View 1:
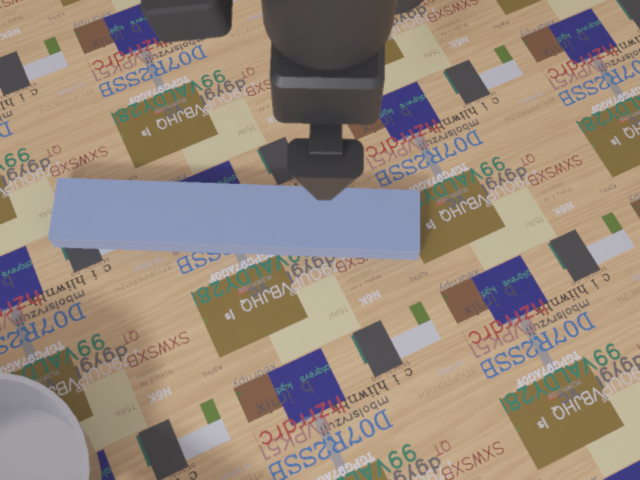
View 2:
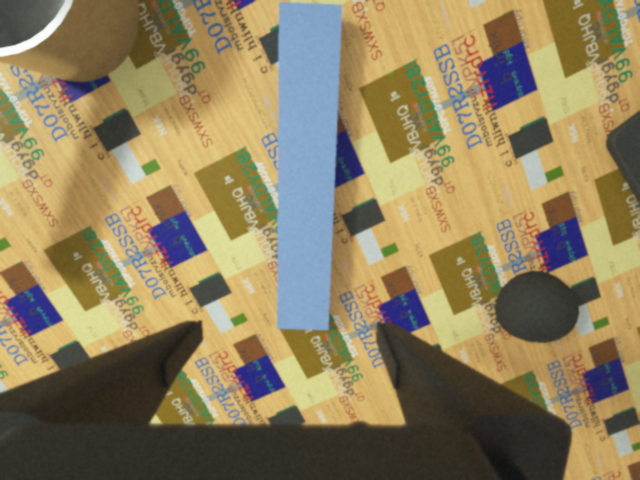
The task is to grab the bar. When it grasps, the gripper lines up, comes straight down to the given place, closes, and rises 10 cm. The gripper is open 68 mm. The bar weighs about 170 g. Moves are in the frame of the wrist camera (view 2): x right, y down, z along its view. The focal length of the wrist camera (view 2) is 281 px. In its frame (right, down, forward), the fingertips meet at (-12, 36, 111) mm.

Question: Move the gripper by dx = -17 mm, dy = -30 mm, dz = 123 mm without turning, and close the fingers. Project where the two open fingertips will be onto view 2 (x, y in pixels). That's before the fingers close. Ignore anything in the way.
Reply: (244, 246) and (326, 247)

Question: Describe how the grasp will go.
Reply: A finger hits the bar on the way in.

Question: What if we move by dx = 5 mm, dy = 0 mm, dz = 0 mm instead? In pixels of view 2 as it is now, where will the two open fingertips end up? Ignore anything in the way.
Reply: (215, 329) and (388, 331)

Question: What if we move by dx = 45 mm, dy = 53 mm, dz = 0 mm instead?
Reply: (317, 466) and (489, 466)

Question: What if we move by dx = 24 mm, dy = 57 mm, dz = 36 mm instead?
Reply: (278, 418) and (408, 418)

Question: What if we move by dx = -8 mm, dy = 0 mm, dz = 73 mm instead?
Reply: (237, 294) and (341, 295)

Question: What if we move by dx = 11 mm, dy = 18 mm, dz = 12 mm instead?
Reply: (238, 363) and (394, 364)

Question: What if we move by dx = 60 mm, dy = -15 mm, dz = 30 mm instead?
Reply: (349, 279) and (484, 281)

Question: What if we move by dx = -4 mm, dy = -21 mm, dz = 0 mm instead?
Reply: (192, 277) and (365, 279)
